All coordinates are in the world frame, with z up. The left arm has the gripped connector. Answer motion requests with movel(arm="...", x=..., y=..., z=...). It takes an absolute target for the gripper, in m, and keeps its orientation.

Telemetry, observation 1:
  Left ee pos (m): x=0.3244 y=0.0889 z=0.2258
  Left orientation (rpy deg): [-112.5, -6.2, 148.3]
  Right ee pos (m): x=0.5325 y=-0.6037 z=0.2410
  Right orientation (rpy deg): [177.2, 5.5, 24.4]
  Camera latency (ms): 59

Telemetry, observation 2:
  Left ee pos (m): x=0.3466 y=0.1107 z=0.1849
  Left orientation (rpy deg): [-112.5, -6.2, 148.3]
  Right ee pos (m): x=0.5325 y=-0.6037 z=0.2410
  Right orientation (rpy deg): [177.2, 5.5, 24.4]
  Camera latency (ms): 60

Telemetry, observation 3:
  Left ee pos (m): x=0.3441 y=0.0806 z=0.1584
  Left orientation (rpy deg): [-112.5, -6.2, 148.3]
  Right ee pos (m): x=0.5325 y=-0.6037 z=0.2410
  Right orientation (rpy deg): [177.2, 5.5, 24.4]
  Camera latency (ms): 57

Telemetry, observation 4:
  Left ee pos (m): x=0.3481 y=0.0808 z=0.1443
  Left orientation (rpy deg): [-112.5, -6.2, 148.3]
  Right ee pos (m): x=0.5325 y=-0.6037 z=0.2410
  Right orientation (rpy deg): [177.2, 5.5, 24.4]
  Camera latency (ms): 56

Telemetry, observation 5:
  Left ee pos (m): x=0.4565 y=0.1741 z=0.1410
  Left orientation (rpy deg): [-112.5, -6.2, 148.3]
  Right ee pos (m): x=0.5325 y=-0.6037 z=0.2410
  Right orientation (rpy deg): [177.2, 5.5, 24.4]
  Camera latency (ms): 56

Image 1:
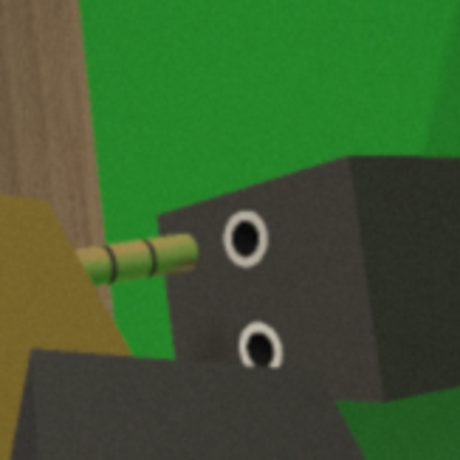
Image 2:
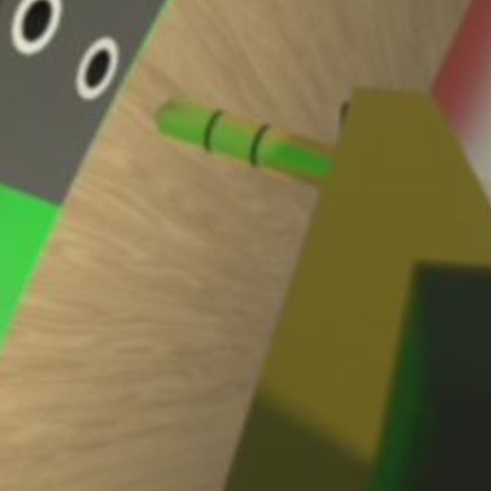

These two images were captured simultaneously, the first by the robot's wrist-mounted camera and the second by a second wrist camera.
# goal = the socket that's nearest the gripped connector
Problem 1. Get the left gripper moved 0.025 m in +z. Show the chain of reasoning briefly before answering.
Now at x=0.4565 y=0.1741 z=0.1410
Move by x=0.0000 y=0.0000 z=0.0250
x: 0.4565 + 0.0000 = 0.4565
y: 0.1741 + 0.0000 = 0.1741
z: 0.1410 + 0.0250 = 0.1660
=> movel(arm="left", x=0.4565, y=0.1741, z=0.1660)
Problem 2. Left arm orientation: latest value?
[-112.5, -6.2, 148.3]
